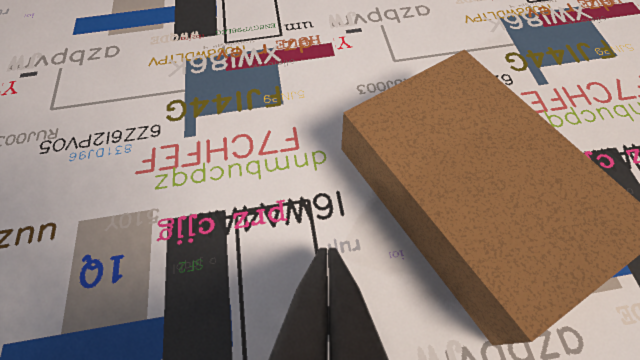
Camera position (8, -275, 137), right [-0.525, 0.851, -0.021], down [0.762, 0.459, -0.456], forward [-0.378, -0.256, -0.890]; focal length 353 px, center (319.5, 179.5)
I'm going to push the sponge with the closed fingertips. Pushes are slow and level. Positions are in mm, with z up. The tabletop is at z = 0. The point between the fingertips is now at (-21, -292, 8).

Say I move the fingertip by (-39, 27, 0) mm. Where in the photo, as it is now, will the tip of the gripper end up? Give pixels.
(439, 210)

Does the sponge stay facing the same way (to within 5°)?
Yes

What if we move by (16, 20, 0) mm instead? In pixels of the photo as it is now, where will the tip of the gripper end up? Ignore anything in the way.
(354, 328)

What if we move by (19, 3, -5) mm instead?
(307, 311)

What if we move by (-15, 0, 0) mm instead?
(347, 225)
